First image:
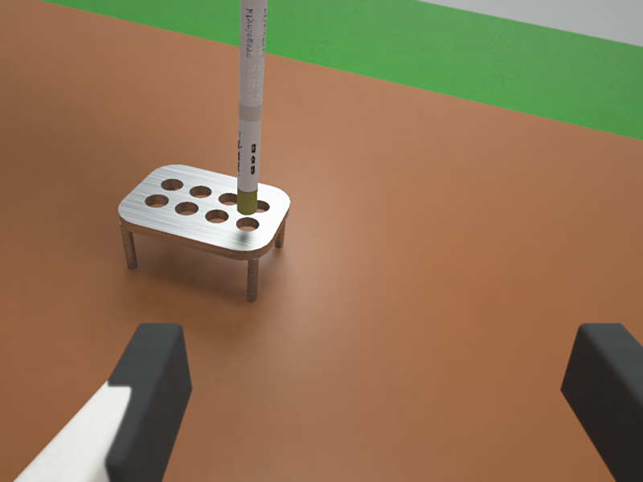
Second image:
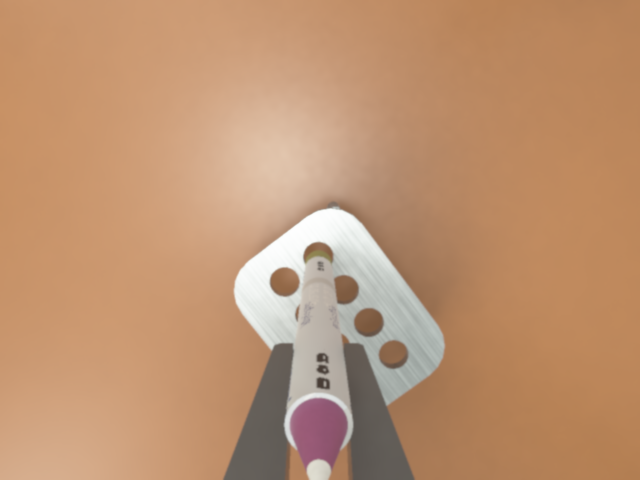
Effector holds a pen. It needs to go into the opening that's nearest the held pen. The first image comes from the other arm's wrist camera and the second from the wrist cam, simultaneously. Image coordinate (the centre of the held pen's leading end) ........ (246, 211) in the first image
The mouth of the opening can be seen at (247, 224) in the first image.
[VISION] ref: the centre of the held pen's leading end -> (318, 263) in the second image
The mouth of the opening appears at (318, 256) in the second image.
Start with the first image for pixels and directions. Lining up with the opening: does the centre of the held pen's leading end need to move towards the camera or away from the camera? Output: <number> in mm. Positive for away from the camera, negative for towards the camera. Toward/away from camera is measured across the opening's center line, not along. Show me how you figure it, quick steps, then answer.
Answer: Leading end at (246, 211), opening at (247, 224)
Gap along the axis ≈ 7.0 mm
Pushed straight in, it lands at (246, 222)
Its miss has a component of 1.1 px away from the camera
Scale that way ≈ 1.3 px/mm
Offset = 1.1 / 1.3 = 0.8 mm
=> -0.8
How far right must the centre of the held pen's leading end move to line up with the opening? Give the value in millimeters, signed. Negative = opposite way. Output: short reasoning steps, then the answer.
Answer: Leading end at (246, 211), opening at (247, 224)
Gap along the axis ≈ 7.0 mm
Pushed straight in, it lands at (246, 222)
Its miss has a component of 1.4 px left
Scale that way ≈ 2.14 px/mm
Offset = 1.4 / 2.14 = 0.7 mm
=> 0.7
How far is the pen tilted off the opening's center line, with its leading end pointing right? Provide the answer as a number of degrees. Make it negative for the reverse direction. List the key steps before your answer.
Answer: Leading end at (246, 211)
50 mm back along its center line: (250, 110)
If it were straight, that would be at (250, 110)
The difference has a component of 0.0 px right
At about 2.54 px/mm, that's 0.0 / 2.54 = 0.0 mm
Its rear end leans asin(0.0 / 50) = 0° that way
=> 0
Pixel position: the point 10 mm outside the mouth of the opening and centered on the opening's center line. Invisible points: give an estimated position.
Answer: (248, 206)
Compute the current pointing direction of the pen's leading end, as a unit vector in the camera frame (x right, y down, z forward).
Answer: [-0.12, 0.76, 0.63]
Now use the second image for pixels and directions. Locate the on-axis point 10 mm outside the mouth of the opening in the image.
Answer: (318, 261)
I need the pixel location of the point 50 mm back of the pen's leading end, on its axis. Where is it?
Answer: (318, 296)
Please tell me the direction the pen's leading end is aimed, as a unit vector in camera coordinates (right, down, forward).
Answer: [0.00, -0.14, 0.99]
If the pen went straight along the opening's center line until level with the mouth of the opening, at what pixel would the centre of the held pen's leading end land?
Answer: (318, 259)
